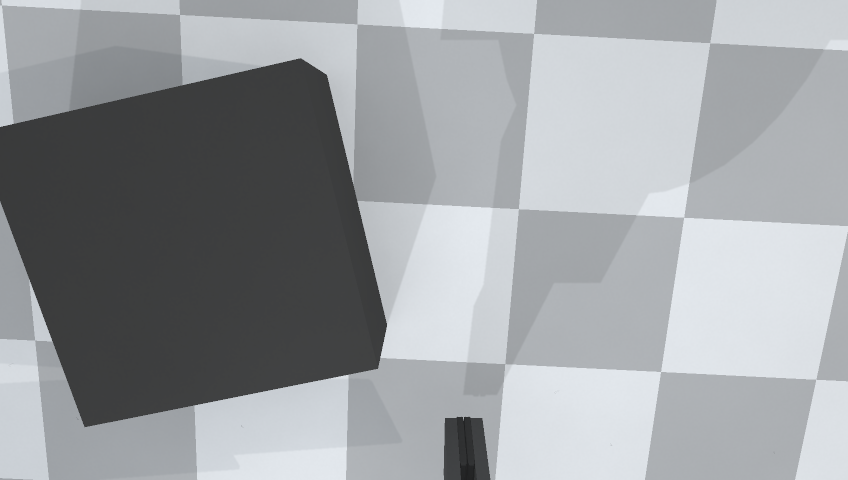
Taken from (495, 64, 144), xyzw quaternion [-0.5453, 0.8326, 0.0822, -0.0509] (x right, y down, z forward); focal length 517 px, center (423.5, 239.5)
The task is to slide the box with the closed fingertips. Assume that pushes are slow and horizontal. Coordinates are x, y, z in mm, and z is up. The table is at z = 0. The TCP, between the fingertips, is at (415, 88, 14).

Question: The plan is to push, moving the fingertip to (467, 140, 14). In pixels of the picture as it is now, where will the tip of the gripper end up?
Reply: (210, 354)

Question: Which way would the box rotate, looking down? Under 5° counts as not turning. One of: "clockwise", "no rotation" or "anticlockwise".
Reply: clockwise

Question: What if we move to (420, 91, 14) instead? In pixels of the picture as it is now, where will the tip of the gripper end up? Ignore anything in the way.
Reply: (446, 431)

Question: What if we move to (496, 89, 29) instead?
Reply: (325, 181)
